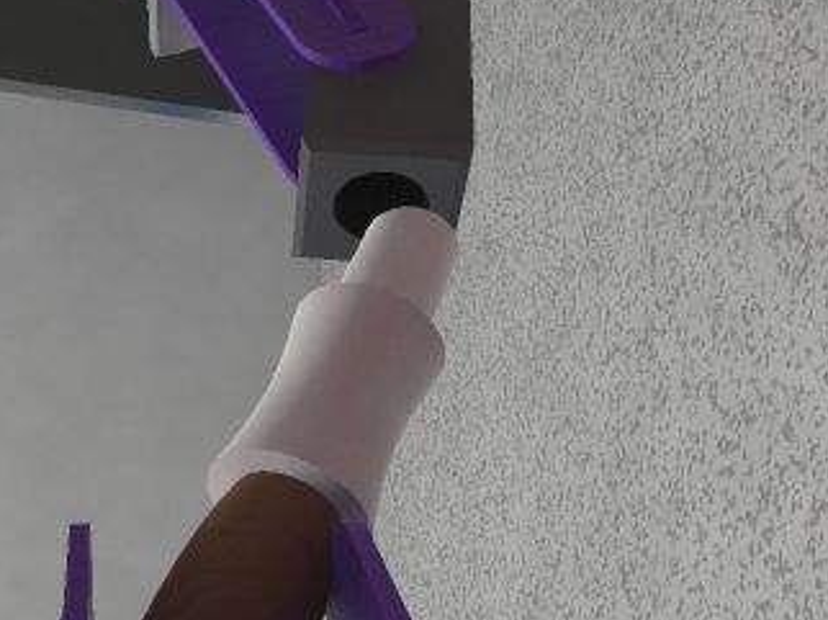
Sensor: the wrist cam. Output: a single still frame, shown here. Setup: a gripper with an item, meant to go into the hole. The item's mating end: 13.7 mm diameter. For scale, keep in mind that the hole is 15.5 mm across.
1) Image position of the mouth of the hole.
(380, 207)
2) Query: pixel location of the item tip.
(415, 240)
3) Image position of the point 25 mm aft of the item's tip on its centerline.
(361, 353)
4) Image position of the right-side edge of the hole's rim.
(429, 208)
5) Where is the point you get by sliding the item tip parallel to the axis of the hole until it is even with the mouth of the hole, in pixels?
(417, 156)
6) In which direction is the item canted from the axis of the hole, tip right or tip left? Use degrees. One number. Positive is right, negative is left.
15
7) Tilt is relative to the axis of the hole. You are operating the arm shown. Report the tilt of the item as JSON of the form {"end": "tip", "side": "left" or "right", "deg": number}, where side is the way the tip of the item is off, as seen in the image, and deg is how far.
{"end": "tip", "side": "right", "deg": 15}
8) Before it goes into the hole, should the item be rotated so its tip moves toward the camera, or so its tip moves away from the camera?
It should be rotated so its tip moves toward the camera.
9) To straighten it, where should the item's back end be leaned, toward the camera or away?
It should be leaned away from the camera.
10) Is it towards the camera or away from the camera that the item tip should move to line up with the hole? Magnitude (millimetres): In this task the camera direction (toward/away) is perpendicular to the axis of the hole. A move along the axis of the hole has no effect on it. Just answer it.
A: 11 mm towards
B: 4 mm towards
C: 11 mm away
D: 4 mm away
C
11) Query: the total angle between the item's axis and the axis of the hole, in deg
16
